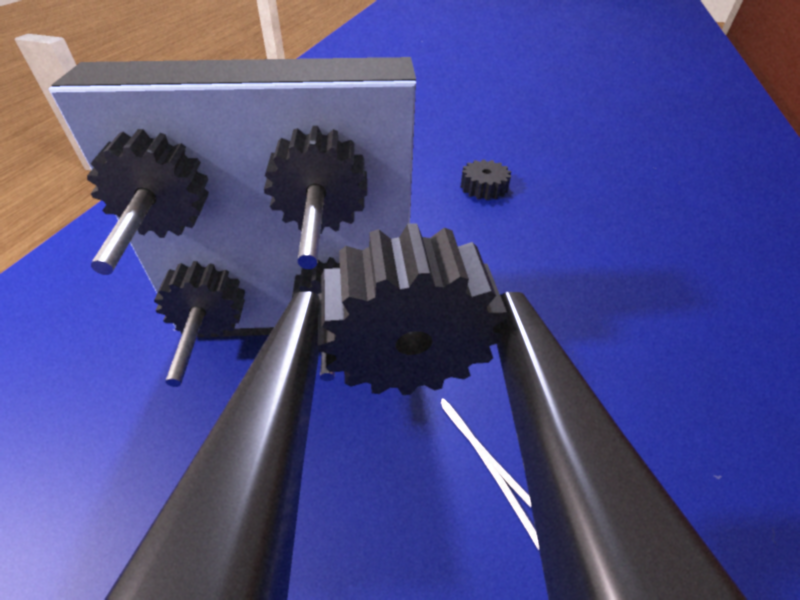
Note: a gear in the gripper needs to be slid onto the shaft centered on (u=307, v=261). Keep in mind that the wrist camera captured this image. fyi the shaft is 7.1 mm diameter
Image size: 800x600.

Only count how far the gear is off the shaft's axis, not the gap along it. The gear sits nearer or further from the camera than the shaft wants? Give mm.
Nearer, 26.1 mm.
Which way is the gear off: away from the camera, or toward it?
toward
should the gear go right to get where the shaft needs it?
no
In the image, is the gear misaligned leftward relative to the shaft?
No
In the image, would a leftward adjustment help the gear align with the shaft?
Yes
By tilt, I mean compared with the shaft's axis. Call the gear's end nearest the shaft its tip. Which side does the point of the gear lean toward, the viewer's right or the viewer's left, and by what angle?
The viewer's left, 3.5°
